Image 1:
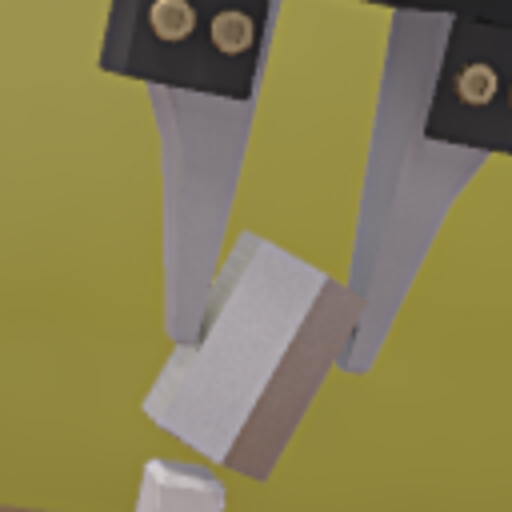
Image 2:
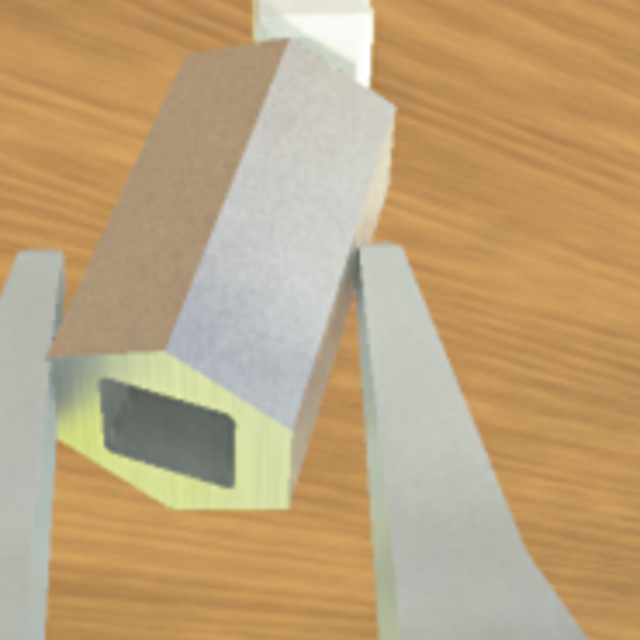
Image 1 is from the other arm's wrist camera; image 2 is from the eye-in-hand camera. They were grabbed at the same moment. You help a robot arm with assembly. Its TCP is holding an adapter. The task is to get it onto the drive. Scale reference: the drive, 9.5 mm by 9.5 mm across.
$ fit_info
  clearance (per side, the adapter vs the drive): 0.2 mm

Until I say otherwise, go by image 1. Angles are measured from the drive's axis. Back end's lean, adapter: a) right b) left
a

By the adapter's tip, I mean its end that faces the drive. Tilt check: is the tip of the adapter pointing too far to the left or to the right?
left

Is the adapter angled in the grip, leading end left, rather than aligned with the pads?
Yes

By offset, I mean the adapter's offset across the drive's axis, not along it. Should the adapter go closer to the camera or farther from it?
Closer

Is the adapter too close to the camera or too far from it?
Too far

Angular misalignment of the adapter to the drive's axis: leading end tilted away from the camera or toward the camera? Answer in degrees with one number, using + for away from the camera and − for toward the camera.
-6

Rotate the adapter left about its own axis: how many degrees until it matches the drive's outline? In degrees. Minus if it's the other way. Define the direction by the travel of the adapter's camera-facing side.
-1

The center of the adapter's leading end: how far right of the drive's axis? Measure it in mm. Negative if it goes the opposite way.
1.3

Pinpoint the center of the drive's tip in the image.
(187, 470)

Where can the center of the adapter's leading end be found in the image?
(202, 445)

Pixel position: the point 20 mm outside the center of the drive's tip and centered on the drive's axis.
(217, 328)

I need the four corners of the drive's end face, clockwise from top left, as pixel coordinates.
(153, 458), (207, 466), (221, 482), (166, 474)

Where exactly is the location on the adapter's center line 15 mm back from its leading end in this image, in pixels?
(256, 351)

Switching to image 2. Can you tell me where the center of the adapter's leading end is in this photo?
(288, 118)

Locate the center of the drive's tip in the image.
(314, 66)

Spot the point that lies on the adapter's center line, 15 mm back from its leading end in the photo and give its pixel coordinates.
(231, 268)

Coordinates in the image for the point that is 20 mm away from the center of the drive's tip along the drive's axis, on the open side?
(328, 273)

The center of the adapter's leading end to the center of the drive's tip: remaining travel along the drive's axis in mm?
3.0 mm

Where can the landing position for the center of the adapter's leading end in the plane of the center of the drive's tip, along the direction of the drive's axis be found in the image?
(287, 89)

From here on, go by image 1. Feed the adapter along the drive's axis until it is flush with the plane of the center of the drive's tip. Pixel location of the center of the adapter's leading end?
(197, 466)
